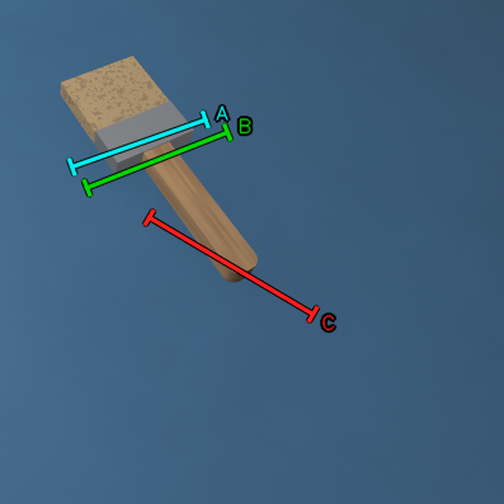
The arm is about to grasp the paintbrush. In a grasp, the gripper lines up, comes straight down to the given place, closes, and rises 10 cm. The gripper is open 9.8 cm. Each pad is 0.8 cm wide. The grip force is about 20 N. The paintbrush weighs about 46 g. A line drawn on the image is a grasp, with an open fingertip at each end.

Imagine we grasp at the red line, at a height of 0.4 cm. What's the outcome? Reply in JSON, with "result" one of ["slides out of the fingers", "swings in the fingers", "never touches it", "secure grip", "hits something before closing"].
{"result": "slides out of the fingers"}
